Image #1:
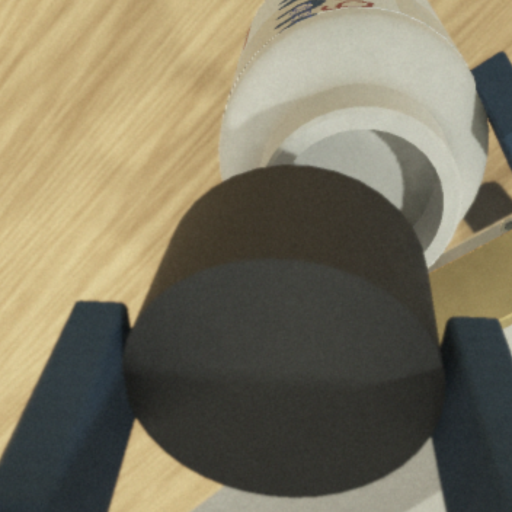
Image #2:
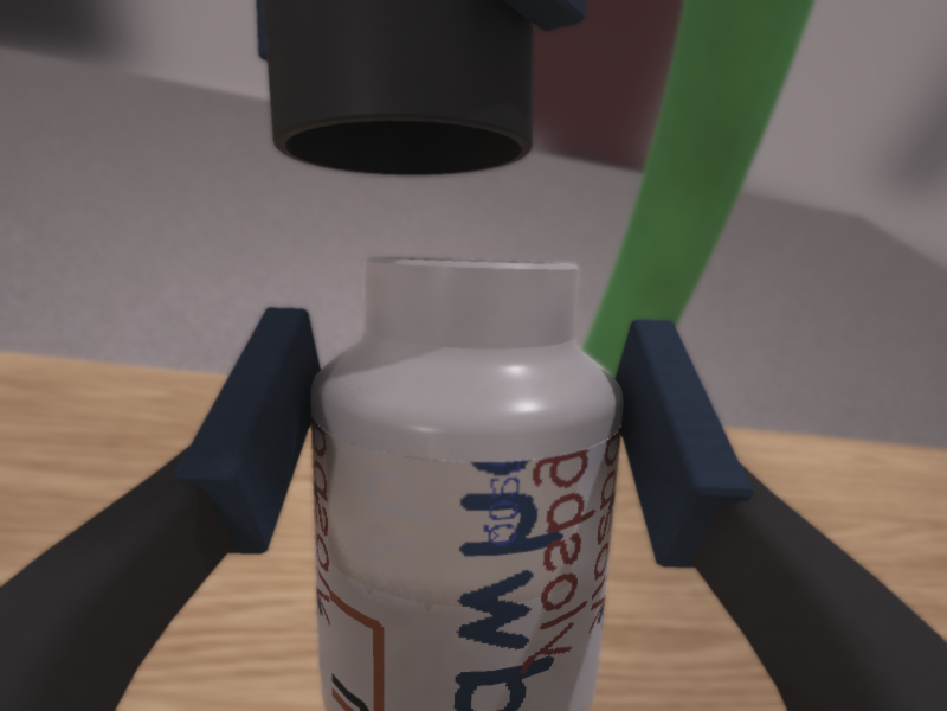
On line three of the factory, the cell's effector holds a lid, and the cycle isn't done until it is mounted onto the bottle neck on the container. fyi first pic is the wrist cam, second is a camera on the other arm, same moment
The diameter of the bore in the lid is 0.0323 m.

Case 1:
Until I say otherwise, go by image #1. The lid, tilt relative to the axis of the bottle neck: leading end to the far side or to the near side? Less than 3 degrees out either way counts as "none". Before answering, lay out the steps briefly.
If it were straight, the lid would be seen about 34° from end-on
It's seen about 34° from end-on
Its back end leans 34 - 34 = 0°
Final answer: none
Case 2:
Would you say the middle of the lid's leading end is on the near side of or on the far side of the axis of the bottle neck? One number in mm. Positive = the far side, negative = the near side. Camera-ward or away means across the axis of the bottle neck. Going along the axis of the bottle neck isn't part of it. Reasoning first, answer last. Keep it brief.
Image #1: leading end at (295, 290), bottle neck at (358, 213)
Image #2: leading end at (406, 153), bottle neck at (471, 260)
Let g be the gap along the axis, d the offset away from image #1's camera, and s the offset to the right in image #1
s ≈ -9.3 mm
In image #1 it looks 8.6 mm out along the axis: 0.47 g + 0.88 d + 0.09 s = 8.6
In image #2 it looks 14.4 mm out along the axis: 1.0 g - 0.01 d - 0.01 s = 14.4
Solving: g = 14.3 mm, d = 3.1 mm
Final answer: +3.1
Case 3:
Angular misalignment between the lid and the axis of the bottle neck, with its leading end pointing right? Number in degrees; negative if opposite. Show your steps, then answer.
Leading end at (295, 290)
20 mm back along its center line: (282, 391)
If it were straight, that would be at (292, 391)
The difference has a component of 9.6 px left
At about 8.97 px/mm, that's 9.6 / 8.97 = 1.1 mm
Its back end leans asin(1.1 / 20) = 3° that way, so its leading end points right
Final answer: +3
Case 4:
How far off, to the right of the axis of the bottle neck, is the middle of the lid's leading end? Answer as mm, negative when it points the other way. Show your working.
Leading end at (295, 290), bottle neck at (358, 213)
Gap along the axis ≈ 14.4 mm
Pushed straight on, it lands at (296, 236)
Its miss has a component of 62.5 px left
Scale that way ≈ 6.71 px/mm
Offset = 62.5 / 6.71 = 9.3 mm
Final answer: -9.3
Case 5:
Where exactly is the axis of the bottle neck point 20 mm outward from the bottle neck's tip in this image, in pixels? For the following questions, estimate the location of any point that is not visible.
(367, 290)
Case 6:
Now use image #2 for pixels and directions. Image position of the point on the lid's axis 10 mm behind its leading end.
(404, 76)
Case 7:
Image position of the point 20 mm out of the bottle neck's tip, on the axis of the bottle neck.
(476, 108)
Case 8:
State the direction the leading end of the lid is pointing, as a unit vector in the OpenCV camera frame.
[0.01, 0.99, 0.17]
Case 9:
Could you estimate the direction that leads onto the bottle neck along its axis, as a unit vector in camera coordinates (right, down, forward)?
[-0.03, 0.98, 0.20]
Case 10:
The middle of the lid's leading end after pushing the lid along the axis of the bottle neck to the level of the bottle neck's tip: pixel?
(405, 257)
